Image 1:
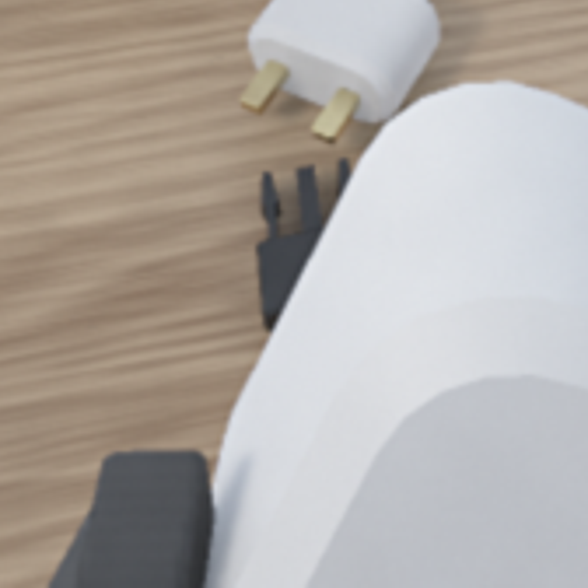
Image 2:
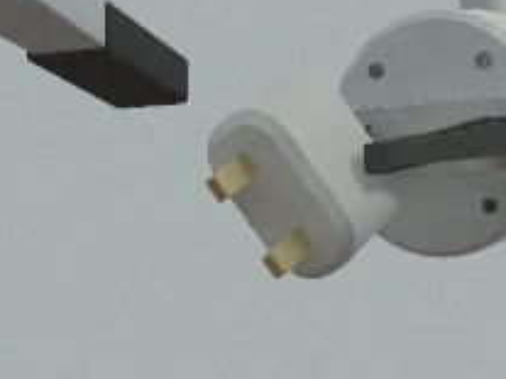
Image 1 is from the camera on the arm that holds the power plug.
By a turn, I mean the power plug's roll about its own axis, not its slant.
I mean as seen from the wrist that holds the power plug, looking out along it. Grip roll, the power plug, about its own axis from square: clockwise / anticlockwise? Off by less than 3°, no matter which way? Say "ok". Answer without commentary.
clockwise
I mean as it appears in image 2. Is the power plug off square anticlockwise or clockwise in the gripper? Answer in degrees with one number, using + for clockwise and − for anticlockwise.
-26.7
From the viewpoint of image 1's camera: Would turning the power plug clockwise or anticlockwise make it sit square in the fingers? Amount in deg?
26.7° anticlockwise
